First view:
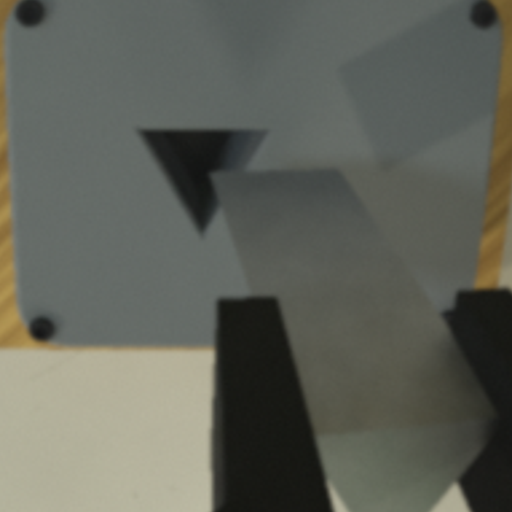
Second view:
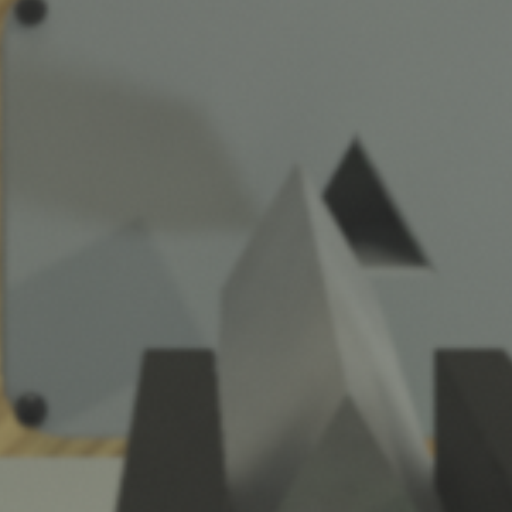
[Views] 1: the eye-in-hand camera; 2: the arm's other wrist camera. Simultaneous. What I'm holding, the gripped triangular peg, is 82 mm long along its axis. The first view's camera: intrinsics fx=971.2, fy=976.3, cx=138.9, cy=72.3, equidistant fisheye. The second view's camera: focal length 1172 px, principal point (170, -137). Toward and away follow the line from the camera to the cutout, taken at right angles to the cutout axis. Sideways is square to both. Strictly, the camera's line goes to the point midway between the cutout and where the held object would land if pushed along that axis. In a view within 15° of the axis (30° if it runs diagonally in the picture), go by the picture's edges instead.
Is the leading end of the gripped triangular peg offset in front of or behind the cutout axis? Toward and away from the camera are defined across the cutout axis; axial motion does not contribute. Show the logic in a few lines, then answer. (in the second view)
The second view: tip at (297, 246), cutout at (354, 226)
The first view: tip at (272, 205), cutout at (205, 166)
Let g be the gap along the axis, d the offset away from the second view's camera, and s the offset to the right in the second view
s ≈ -10.0 mm
In the second view it looks -1.1 mm out along the axis: 0.33 g + 0.94 d + 0.07 s = -1.1
In the first view it looks 9.6 mm out along the axis: 0.35 g - 0.92 d + 0.19 s = 9.6
Solving: g = 16.5 mm, d = -6.2 mm
Answer: In front
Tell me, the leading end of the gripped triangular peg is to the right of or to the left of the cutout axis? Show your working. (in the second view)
Tip at (297, 246), cutout at (354, 226)
Gap along the axis ≈ 16.5 mm
Pushed straight in, it lands at (287, 215)
Its miss has a component of 57.8 px to the left
Scale that way ≈ 5.79 px/mm
Offset = 57.8 / 5.79 = 10.0 mm
Answer: Left
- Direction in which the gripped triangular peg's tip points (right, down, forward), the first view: [-0.05, -0.25, 0.97]
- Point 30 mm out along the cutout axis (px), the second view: (386, 289)
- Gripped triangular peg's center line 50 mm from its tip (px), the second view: (321, 388)
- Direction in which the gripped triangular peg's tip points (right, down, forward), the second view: [0.05, 0.00, 1.00]
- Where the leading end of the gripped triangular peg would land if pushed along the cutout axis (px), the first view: (262, 174)
